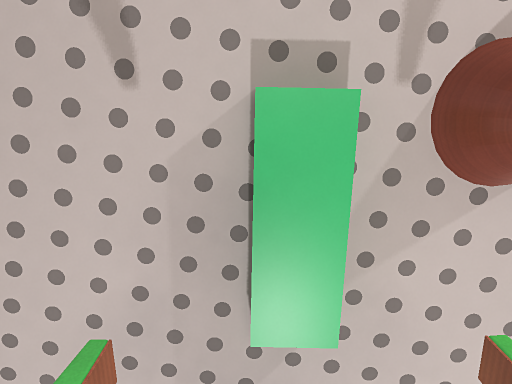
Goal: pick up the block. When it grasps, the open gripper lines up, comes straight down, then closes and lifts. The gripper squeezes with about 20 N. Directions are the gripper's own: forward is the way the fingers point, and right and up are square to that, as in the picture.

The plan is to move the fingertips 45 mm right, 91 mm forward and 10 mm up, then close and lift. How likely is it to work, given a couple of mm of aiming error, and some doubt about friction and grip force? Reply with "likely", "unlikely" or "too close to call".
unlikely
